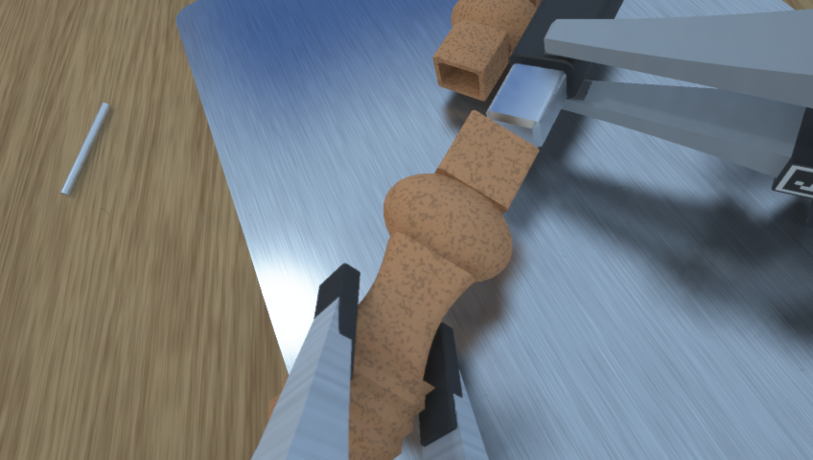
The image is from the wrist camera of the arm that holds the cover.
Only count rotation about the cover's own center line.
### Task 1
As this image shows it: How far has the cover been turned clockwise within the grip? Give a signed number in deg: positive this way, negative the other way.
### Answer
-25
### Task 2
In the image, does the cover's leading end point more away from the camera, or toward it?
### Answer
Away
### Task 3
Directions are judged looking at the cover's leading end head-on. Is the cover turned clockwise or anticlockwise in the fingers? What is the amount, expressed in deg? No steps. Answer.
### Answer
25° clockwise
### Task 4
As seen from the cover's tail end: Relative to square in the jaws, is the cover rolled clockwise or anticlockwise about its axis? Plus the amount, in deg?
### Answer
25° anticlockwise
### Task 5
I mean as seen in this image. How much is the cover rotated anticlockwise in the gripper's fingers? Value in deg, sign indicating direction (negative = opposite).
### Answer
25
